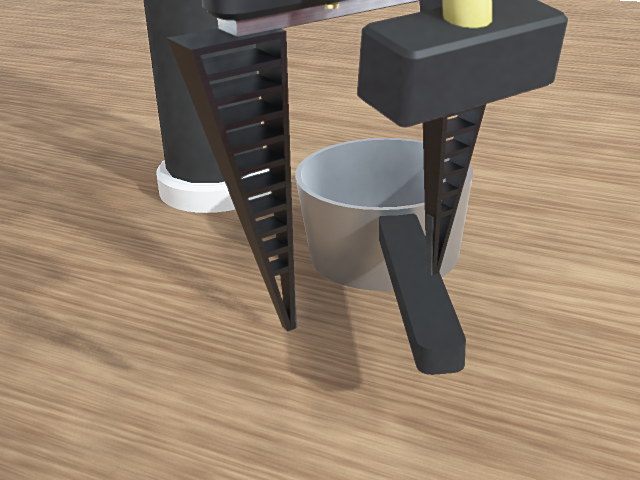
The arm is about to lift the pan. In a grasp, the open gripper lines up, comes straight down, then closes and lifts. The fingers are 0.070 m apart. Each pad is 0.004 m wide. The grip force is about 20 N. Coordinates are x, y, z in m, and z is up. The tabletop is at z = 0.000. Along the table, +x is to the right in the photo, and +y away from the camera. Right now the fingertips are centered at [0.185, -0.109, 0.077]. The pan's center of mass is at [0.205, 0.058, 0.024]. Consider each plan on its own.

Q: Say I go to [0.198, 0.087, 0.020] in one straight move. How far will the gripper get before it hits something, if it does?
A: About 0.084 m

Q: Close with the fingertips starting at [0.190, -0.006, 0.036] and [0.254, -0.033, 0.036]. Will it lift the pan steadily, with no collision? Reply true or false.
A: false

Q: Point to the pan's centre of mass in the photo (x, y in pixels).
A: [386, 226]
